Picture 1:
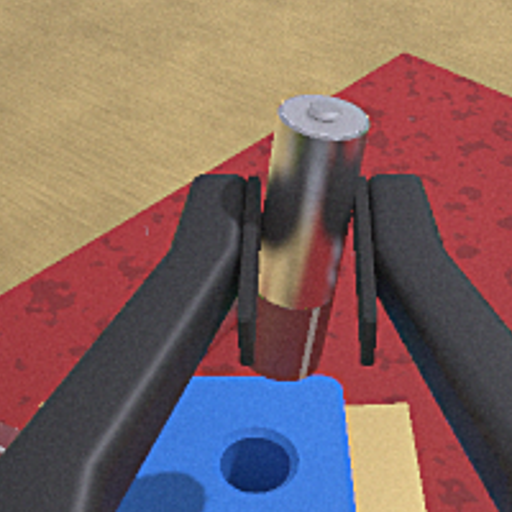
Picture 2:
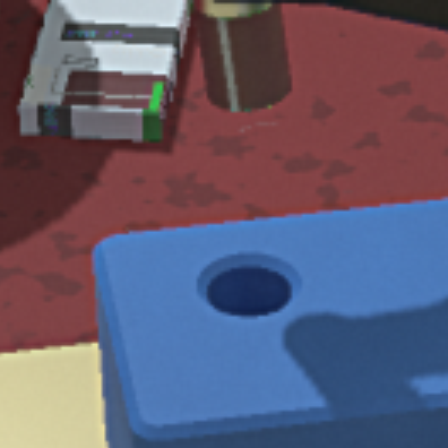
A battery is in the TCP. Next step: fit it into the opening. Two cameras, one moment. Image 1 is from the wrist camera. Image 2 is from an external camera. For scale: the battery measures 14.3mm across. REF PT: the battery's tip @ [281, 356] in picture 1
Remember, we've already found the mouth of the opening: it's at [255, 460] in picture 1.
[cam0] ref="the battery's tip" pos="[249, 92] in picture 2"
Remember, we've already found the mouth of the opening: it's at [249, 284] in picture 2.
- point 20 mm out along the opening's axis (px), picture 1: [254, 401]
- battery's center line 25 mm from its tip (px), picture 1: [301, 246]
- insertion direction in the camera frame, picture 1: [-0.03, 0.87, 0.49]
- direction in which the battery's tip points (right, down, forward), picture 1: [-0.15, 0.91, 0.40]
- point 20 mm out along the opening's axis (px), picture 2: [246, 187]
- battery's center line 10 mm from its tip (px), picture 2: [241, 37]
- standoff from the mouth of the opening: 35.5 mm
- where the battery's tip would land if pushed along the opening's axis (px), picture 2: [254, 266]
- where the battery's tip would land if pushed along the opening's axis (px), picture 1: [278, 466]
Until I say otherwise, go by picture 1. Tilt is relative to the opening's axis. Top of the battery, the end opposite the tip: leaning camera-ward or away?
Away
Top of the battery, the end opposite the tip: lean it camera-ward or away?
Camera-ward
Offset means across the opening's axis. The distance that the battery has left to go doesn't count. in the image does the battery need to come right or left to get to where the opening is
left
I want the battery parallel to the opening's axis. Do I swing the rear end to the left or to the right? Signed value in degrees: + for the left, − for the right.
+7
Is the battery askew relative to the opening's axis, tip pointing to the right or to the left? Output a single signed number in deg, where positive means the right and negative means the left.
-7
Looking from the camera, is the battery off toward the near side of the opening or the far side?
Near side
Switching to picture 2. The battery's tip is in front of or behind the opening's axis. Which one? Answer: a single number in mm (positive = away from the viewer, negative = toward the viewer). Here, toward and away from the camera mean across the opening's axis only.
+5.0
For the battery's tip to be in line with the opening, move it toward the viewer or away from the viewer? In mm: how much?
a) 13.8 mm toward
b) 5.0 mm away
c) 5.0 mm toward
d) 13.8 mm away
c
